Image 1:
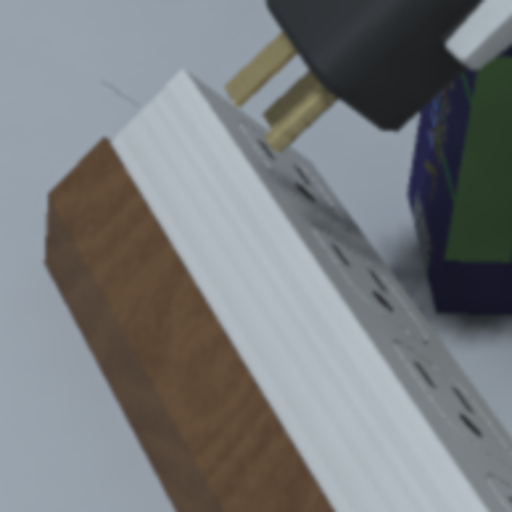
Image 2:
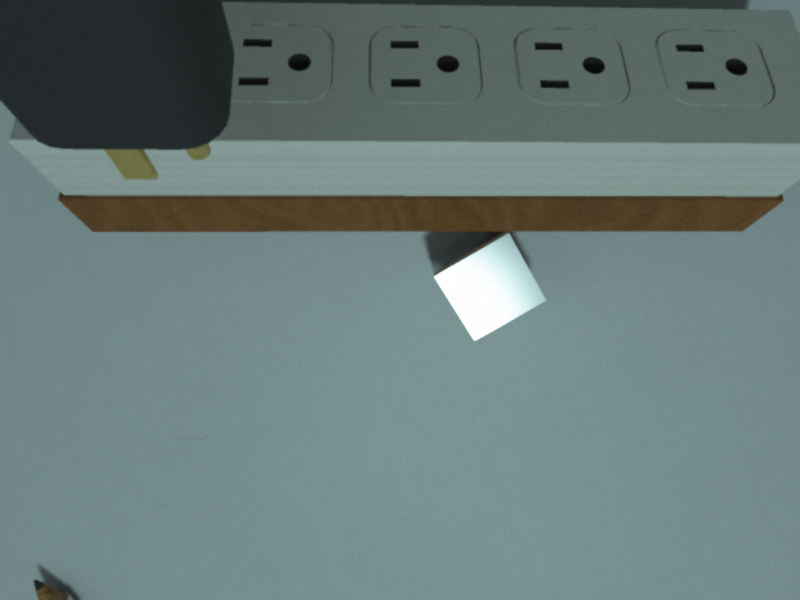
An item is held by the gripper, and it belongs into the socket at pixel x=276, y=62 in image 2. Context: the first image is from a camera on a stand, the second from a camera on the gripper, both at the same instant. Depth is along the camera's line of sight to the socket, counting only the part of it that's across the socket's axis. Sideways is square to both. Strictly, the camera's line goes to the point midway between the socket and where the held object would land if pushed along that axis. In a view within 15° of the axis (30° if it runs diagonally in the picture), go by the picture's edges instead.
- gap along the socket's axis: 9 mm
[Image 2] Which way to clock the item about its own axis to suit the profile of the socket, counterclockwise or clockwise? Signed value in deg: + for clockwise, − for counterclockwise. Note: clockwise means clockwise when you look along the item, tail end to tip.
2
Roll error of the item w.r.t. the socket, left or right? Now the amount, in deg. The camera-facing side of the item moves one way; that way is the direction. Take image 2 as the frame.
right, 2 degrees
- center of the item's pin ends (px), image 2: (171, 152)
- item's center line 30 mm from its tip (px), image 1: (370, 24)
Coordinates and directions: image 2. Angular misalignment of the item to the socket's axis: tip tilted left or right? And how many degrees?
left, 3 degrees
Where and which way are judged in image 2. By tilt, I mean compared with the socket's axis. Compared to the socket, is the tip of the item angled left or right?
Left.
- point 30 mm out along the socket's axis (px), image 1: (477, 179)
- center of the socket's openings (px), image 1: (370, 283)
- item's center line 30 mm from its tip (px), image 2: (109, 33)
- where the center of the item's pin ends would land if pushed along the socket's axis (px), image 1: (229, 157)
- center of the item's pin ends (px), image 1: (259, 127)
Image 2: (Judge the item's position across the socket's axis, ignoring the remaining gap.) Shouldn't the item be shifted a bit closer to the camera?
No
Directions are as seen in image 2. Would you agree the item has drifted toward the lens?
Yes
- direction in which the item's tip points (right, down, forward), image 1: [-0.68, 0.68, 0.26]
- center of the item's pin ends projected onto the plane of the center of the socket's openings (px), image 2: (185, 176)
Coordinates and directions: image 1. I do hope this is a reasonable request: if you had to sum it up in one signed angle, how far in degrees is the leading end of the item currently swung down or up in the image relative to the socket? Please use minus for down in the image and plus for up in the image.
+2°
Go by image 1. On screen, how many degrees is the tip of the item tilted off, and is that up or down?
2°, up
